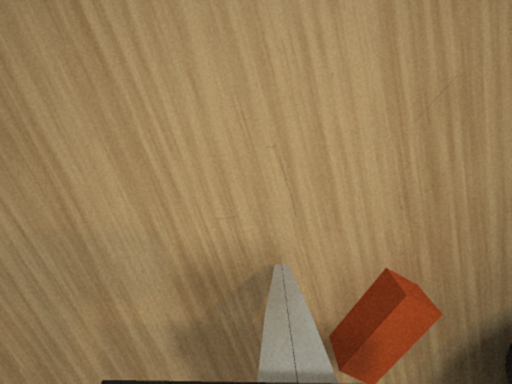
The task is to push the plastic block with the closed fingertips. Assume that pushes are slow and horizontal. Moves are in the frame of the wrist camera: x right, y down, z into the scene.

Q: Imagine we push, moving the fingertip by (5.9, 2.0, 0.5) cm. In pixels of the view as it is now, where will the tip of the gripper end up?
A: (394, 304)

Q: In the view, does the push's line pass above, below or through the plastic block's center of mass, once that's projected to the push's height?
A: Above it

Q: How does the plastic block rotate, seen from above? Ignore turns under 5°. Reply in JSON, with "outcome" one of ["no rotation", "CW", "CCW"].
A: {"outcome": "CW"}

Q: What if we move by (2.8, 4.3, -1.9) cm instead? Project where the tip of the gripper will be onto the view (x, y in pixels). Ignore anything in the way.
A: (351, 381)

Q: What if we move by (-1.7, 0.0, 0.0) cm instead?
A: (246, 268)

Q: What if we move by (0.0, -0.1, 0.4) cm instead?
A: (280, 265)

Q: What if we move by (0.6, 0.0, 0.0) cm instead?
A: (294, 268)
